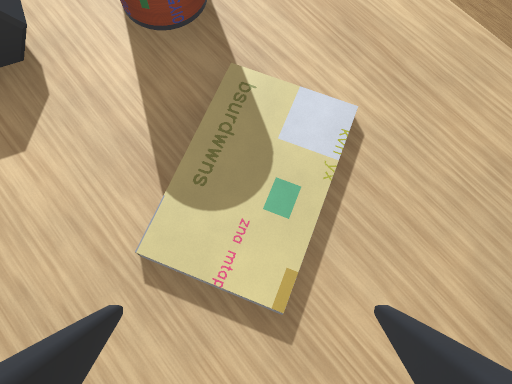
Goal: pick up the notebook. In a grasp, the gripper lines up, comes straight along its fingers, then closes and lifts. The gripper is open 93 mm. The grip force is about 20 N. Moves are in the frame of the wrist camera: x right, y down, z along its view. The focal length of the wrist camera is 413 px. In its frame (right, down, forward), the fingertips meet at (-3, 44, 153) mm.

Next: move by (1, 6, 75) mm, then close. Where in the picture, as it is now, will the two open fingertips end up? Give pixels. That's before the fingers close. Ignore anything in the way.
(169, 282) and (337, 282)

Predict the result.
The fingers miss it, and close on air.

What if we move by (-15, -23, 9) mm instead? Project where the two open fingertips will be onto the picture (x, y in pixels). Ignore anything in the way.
(92, 244) and (330, 244)

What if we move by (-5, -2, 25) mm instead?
(129, 289) and (345, 289)

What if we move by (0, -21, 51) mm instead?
(156, 238) and (344, 239)
